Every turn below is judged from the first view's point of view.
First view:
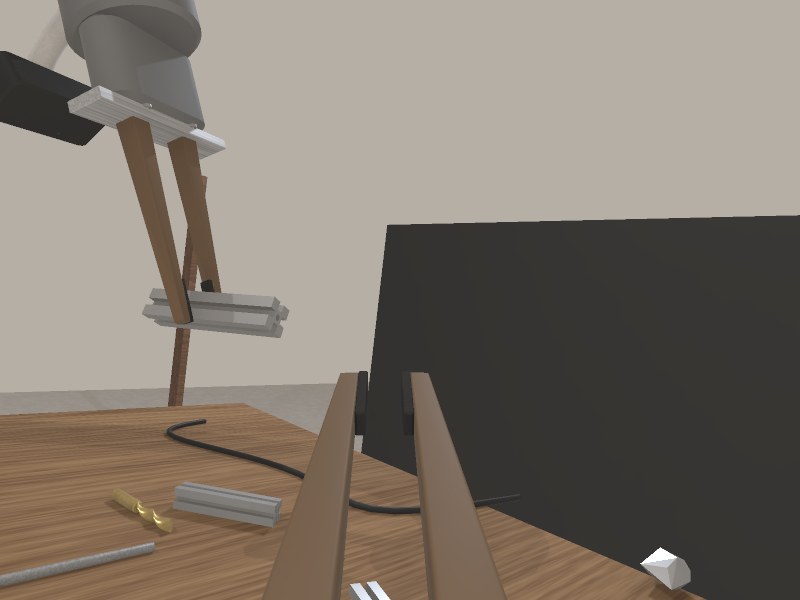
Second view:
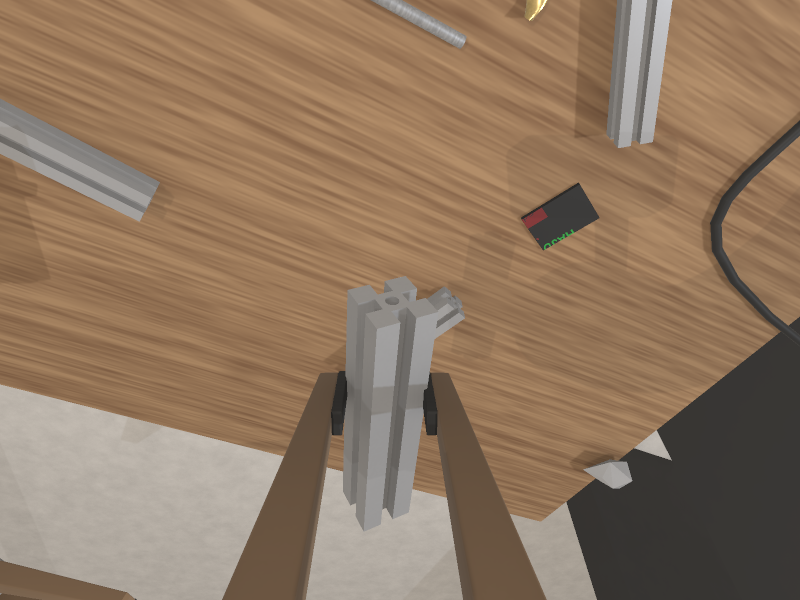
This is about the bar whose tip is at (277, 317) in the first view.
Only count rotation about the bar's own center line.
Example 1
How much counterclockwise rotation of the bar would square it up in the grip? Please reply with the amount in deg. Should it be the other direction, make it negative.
27
